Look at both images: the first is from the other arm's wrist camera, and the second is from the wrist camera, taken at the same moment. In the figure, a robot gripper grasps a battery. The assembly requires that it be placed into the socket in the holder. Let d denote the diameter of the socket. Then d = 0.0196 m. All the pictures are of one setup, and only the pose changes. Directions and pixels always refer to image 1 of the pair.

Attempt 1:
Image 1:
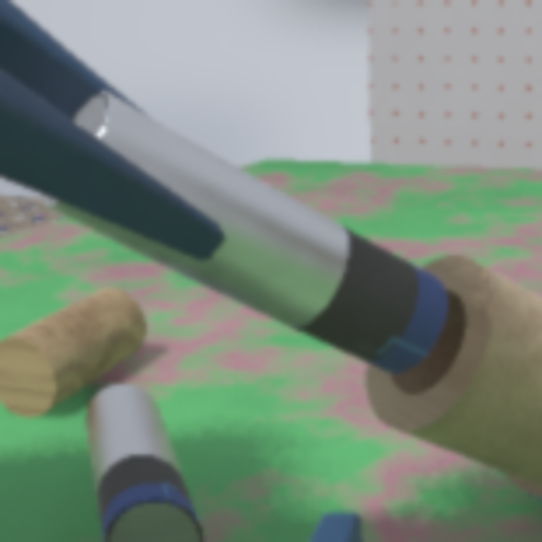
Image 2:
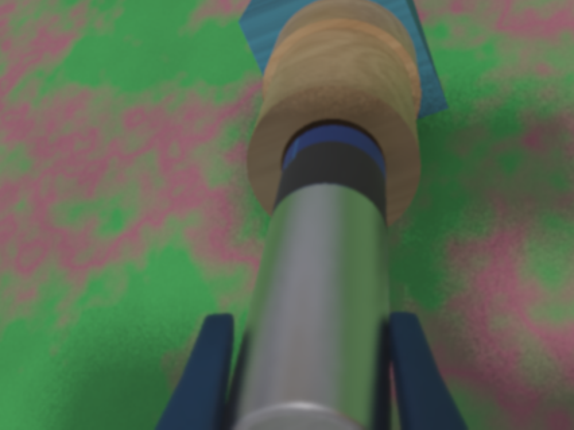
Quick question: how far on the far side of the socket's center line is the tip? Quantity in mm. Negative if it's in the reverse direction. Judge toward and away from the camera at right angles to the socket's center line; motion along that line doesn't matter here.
-1
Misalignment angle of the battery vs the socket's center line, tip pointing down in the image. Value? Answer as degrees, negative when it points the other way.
0
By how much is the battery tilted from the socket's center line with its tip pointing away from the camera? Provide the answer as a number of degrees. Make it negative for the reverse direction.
0
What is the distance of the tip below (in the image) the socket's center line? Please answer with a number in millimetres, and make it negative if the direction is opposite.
-1
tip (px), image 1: (411, 324)
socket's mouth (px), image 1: (426, 341)
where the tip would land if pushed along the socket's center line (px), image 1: (433, 334)

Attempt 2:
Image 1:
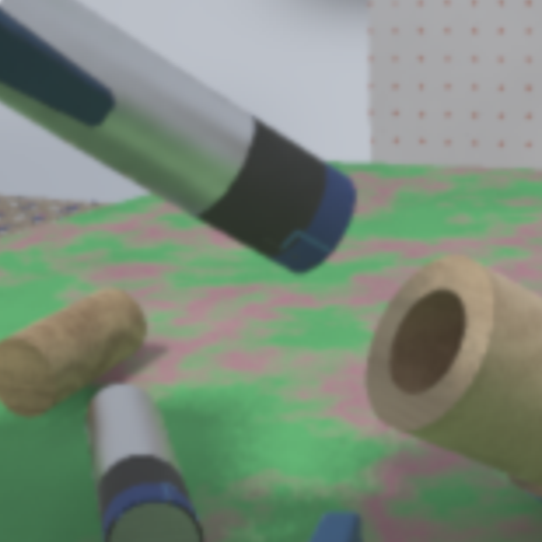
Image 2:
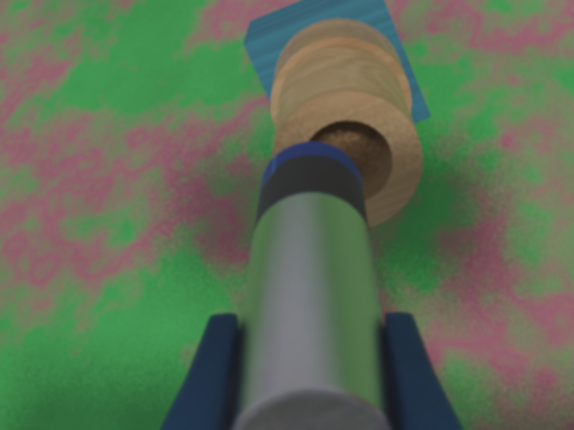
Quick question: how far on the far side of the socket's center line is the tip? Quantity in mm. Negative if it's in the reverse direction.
5
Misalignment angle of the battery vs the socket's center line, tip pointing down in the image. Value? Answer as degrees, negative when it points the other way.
2
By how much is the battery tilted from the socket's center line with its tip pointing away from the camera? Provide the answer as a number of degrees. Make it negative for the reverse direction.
1
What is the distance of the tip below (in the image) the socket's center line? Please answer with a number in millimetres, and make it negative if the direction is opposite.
-9
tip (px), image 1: (320, 224)
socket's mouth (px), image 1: (426, 341)
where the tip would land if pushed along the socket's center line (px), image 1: (436, 286)

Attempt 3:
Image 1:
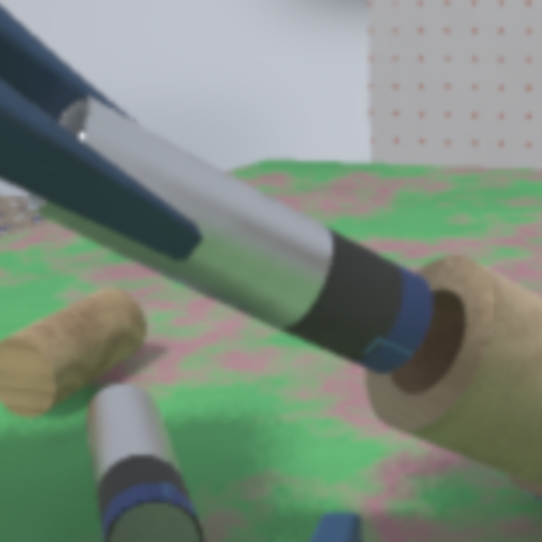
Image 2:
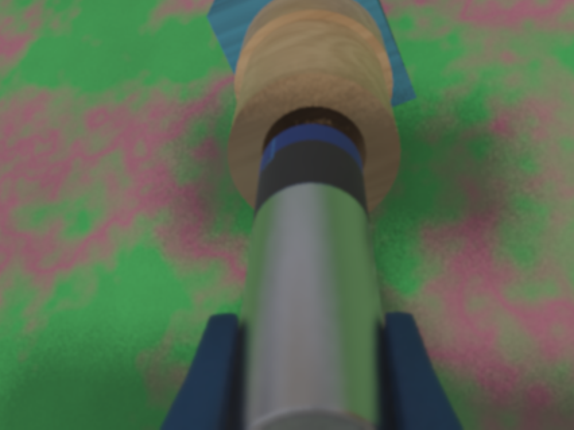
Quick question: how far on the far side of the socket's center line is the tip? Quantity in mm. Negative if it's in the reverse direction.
0
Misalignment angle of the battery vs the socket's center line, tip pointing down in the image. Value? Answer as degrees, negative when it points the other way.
-1
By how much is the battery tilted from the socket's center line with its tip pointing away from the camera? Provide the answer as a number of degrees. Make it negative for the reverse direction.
0
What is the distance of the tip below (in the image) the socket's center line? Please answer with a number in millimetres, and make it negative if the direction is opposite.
0
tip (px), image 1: (397, 323)
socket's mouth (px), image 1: (426, 341)
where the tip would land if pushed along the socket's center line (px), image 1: (426, 338)

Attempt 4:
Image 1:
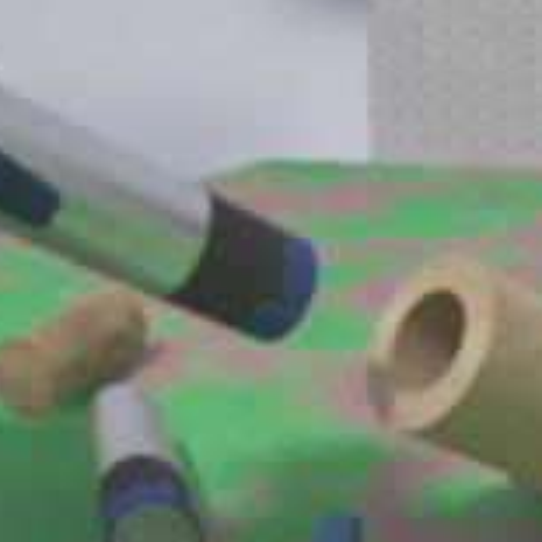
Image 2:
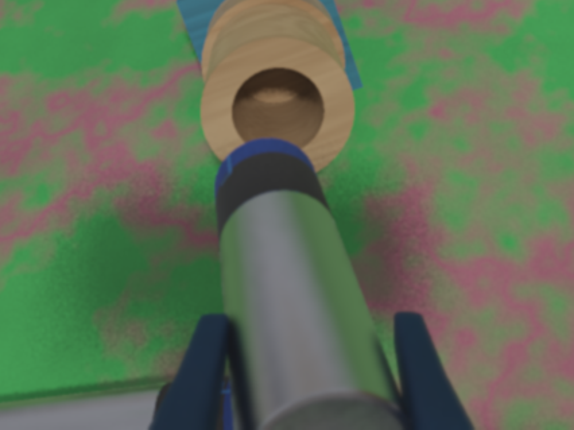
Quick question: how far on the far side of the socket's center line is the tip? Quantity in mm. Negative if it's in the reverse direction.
4
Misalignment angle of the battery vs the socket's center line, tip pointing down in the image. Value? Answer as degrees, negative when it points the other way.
-2
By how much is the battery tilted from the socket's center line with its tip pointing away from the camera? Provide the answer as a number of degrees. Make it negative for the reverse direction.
4
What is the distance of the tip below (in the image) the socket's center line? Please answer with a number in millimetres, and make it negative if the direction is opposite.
3
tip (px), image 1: (284, 290)
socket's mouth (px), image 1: (426, 341)
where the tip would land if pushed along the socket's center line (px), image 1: (406, 349)

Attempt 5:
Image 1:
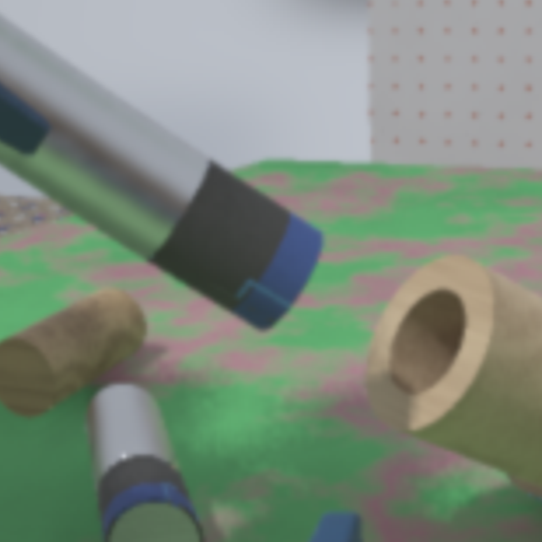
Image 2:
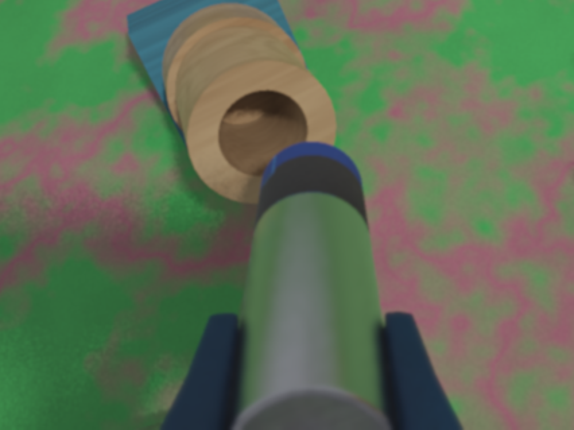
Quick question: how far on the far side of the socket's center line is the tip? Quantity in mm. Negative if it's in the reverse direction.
-3
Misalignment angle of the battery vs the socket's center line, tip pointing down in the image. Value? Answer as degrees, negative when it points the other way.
5
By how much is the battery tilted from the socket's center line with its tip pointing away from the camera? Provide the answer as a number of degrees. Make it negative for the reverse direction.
-13
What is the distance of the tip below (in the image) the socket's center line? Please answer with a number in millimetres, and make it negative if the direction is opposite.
1
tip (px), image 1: (291, 281)
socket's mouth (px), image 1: (426, 341)
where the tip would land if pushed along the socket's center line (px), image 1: (433, 351)
